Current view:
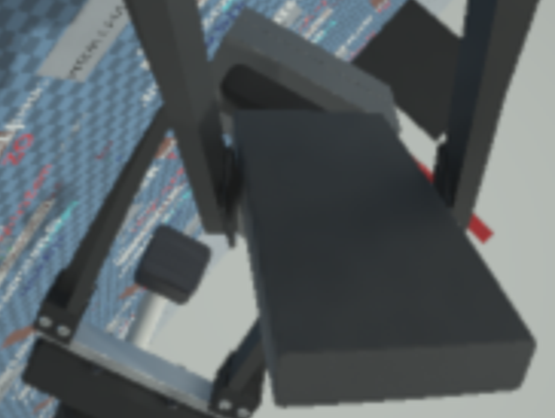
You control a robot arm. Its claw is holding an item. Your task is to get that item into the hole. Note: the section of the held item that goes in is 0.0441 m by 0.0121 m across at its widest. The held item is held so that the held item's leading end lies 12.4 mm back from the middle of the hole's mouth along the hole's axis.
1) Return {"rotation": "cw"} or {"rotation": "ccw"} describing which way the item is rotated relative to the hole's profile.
{"rotation": "ccw"}
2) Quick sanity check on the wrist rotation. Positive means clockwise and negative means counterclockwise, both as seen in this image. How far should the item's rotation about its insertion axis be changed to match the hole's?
25°
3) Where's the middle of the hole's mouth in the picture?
(292, 120)
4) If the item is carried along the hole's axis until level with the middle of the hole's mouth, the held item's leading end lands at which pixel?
(309, 115)
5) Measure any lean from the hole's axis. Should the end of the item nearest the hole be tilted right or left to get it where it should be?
right
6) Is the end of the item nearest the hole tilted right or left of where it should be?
left
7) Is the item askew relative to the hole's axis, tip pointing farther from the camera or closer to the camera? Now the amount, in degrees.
closer, 1°
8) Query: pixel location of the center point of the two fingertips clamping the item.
(336, 214)
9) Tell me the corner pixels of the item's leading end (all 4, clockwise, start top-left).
(231, 108), (385, 112), (380, 150), (230, 148)
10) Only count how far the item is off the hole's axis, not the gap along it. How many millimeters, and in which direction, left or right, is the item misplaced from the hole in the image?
5.0 mm, right
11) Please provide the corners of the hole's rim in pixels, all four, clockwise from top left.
(234, 58), (375, 137), (346, 180), (208, 105)
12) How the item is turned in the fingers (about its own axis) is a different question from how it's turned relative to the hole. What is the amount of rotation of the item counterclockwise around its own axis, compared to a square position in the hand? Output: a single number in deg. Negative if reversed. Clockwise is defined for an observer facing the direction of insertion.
-7
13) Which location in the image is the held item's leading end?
(308, 129)
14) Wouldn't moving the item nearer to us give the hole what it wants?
No
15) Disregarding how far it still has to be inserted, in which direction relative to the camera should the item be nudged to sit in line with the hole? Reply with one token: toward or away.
away
